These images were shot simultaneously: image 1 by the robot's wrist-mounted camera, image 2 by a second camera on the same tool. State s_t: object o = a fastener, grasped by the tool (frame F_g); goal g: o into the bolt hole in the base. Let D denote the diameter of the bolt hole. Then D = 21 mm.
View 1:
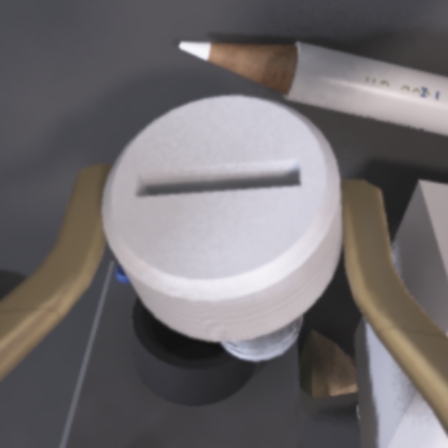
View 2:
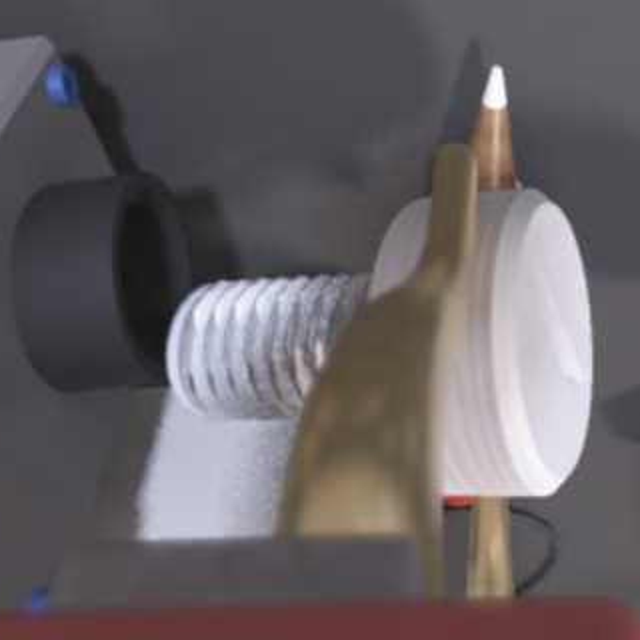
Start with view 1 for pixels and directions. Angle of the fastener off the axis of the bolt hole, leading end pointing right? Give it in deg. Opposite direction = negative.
11
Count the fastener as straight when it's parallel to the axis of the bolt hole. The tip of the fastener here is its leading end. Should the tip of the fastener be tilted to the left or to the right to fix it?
The tip should be tilted to the left.
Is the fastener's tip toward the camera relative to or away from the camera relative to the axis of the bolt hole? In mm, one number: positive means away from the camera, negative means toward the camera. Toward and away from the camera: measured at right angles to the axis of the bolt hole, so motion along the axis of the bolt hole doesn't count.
-3.2
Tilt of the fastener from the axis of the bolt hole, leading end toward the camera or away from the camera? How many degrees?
away, 17 degrees
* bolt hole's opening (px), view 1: [198, 311]
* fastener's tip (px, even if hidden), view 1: [258, 315]
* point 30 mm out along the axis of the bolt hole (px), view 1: [203, 208]
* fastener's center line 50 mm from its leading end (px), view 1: [220, 187]
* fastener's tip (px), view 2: [210, 350]
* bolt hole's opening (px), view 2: [158, 274]
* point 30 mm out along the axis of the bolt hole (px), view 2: [374, 244]
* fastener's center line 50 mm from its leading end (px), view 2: [539, 336]
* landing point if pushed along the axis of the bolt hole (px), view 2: [184, 354]
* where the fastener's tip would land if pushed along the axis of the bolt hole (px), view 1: [257, 327]
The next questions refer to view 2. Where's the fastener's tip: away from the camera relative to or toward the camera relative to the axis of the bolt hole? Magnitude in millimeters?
away, 6.8 mm
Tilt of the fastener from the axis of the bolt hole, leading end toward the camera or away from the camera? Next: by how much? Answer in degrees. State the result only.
away, 20 degrees
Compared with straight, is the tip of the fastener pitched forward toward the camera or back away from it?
The tip is pitched back away from the camera.
